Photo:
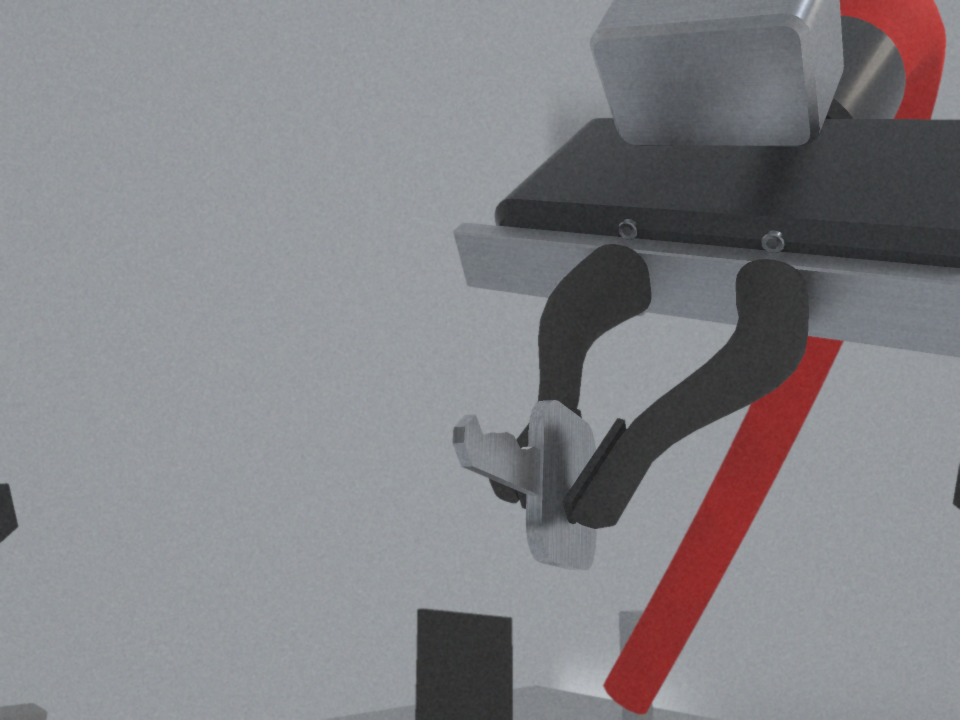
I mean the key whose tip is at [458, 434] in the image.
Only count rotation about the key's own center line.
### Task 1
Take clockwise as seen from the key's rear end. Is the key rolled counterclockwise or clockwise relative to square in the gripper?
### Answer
Clockwise

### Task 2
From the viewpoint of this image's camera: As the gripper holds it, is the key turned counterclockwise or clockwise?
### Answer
Counterclockwise

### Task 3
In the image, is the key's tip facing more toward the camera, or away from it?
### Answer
Toward
